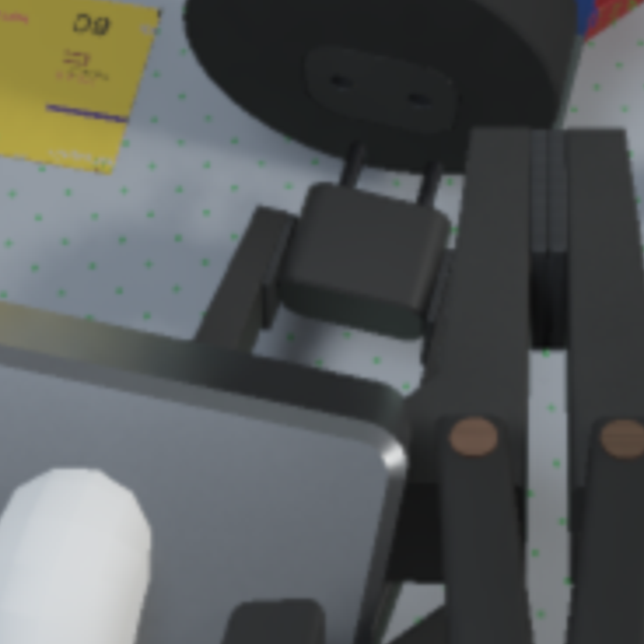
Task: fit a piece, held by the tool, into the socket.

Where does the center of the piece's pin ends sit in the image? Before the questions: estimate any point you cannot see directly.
(397, 155)

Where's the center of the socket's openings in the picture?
(380, 92)

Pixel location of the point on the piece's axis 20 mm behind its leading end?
(376, 226)

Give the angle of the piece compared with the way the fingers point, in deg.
15

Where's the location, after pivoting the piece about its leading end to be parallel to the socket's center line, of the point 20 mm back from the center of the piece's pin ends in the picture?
(377, 227)

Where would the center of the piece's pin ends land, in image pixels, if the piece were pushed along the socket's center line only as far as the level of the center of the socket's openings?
(405, 125)

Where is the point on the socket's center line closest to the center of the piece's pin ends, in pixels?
(371, 122)

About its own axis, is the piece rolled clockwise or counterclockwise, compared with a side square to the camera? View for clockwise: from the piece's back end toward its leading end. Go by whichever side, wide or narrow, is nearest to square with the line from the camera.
counterclockwise

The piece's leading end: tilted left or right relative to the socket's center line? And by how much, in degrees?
1° right

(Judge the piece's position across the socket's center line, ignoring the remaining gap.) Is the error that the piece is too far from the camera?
Yes

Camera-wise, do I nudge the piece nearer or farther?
nearer

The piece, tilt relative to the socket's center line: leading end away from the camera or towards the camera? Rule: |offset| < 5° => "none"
none
